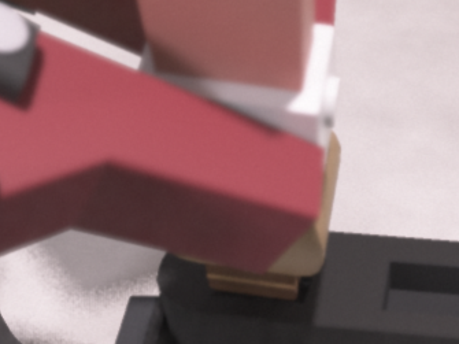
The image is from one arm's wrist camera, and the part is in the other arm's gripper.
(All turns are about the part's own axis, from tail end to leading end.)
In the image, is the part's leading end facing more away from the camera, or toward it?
away
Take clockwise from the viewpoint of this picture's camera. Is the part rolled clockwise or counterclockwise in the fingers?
clockwise
